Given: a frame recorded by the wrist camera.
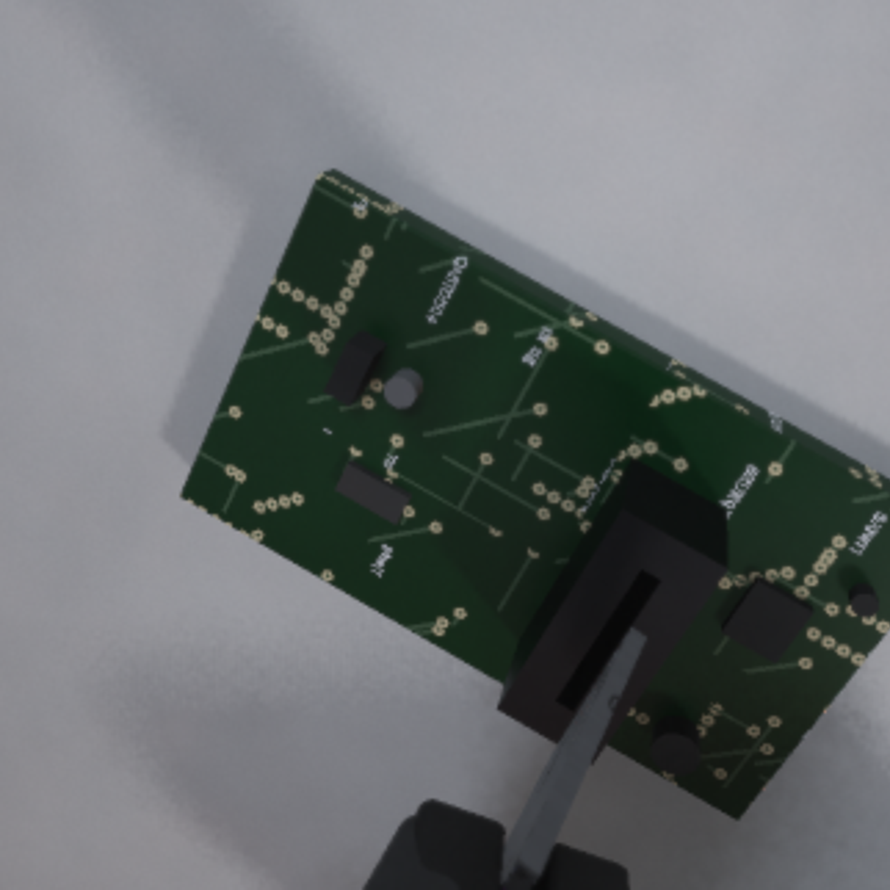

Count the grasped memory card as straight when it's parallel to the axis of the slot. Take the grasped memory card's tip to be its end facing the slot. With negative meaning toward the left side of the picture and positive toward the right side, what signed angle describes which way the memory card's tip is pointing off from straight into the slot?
+12°

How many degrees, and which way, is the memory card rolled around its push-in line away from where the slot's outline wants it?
2° counterclockwise.

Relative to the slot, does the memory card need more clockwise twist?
Yes.
